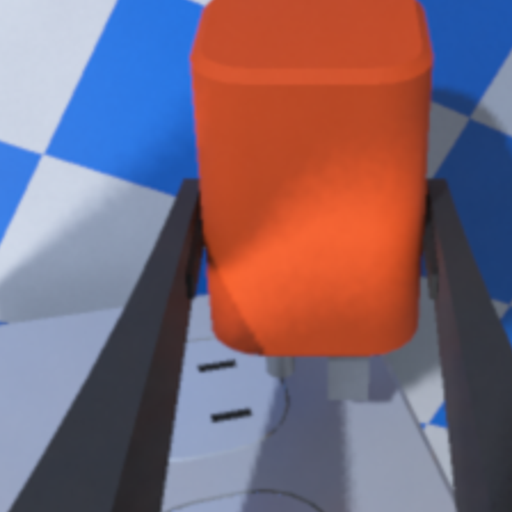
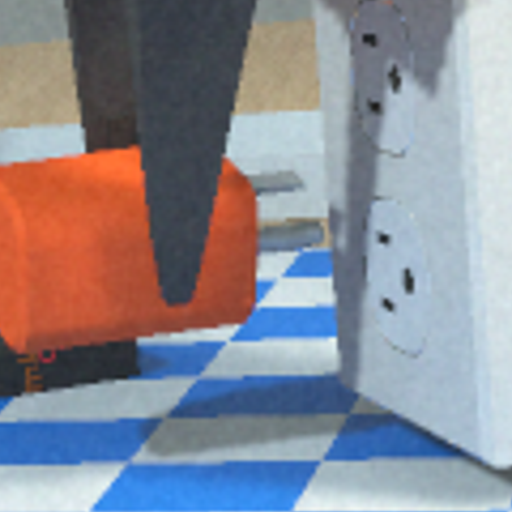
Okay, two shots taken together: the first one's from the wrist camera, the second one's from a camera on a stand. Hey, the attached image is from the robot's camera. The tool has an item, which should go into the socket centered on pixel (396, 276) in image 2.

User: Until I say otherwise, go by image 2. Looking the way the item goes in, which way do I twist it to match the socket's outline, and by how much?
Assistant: Counterclockwise, 16°
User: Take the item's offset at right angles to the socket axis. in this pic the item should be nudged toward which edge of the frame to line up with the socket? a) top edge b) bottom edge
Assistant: b
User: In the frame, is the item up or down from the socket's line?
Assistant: It's up from the line in the frame.
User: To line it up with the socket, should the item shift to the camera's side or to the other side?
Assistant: the camera's side
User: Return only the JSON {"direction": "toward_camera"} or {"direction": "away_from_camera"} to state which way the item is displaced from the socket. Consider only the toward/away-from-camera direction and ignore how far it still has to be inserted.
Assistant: {"direction": "away_from_camera"}
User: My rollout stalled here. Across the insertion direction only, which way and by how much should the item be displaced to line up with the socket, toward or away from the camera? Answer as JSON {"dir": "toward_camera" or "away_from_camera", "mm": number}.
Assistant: {"dir": "toward_camera", "mm": 17}
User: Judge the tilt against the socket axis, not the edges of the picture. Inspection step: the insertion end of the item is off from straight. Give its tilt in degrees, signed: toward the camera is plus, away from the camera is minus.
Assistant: -2°
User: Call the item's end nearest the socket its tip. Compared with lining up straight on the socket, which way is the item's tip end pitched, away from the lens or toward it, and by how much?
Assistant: Away from the lens, 2°
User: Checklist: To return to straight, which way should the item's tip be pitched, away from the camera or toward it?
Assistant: The tip should be pitched 2° toward the camera.
